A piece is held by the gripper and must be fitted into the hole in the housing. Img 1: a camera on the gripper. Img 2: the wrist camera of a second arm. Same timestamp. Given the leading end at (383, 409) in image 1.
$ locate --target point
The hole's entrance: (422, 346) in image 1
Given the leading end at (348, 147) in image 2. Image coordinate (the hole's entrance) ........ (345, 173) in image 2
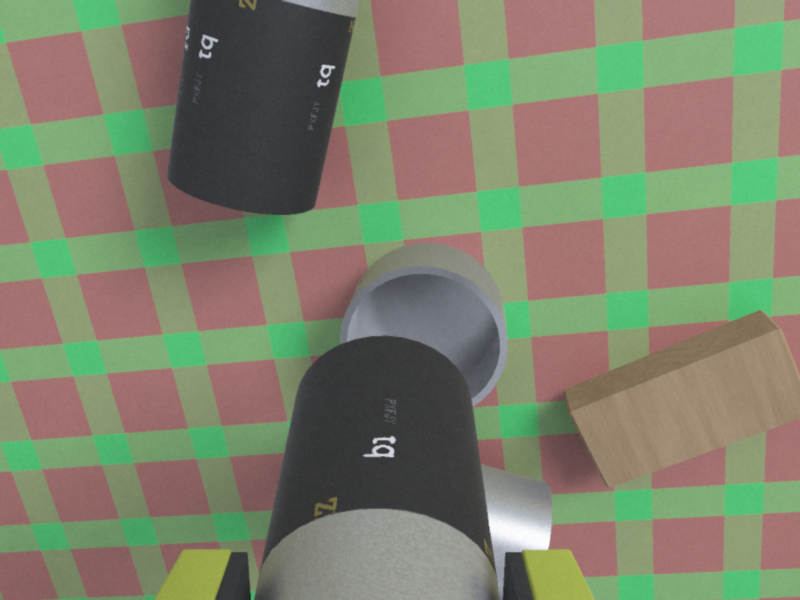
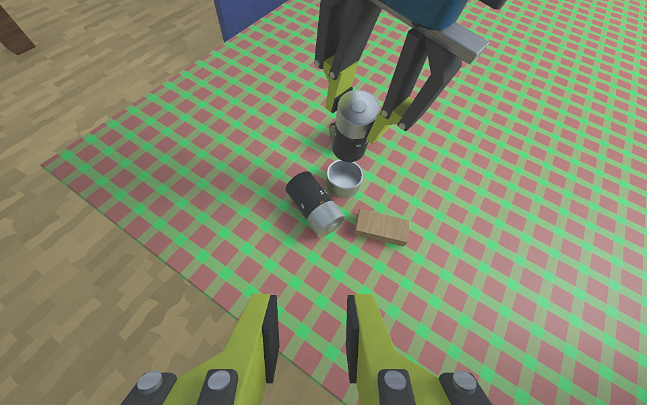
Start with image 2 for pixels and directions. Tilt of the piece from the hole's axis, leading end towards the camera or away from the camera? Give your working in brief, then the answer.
If it were straight, the piece would be seen about 41° from end-on
It's seen about 31° from end-on
Its back end leans 41 - 31 = 10° towards the camera, so its leading end points away from the camera
=> away

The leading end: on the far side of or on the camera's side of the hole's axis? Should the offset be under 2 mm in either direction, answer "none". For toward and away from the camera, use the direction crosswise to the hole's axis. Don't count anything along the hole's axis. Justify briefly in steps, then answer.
Image 2: leading end at (348, 147), hole at (345, 173)
Image 1: leading end at (383, 409), hole at (422, 346)
Let g be the gap along the axis, d the offset away from image 2's camera, and s the offset to the right in image 2
s ≈ -2.7 mm
In image 2 it looks 25.8 mm out along the axis: 0.58 g + 0.81 d + 0.01 s = 25.8
In image 1 it looks 12.7 mm out along the axis: 0.42 g - 0.74 d - 0.53 s = 12.7
Solving: g = 36.7 mm, d = 5.6 mm
=> far side

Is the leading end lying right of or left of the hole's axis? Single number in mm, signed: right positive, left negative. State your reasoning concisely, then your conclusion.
Leading end at (348, 147), hole at (345, 173)
Gap along the axis ≈ 36.7 mm
Pushed straight in, it lands at (343, 169)
Its miss has a component of 2.5 px left
Scale that way ≈ 0.92 px/mm
Offset = 2.5 / 0.92 = 2.7 mm
=> -2.7
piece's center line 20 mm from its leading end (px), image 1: (381, 485)
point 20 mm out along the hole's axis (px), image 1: (416, 385)
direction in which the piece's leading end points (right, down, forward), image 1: [0.00, -0.49, 0.87]
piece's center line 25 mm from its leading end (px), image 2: (352, 133)
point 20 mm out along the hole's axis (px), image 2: (348, 162)
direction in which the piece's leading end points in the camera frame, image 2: [-0.04, 0.34, 0.94]
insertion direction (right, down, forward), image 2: [-0.06, 0.49, 0.87]
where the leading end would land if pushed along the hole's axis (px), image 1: (401, 331)

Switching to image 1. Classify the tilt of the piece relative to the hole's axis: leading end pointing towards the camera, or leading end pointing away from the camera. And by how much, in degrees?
7° towards

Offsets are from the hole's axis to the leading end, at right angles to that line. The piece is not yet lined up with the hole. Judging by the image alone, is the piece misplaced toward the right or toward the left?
Toward the left

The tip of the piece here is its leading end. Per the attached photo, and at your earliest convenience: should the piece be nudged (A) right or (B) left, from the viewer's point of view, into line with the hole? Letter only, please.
A
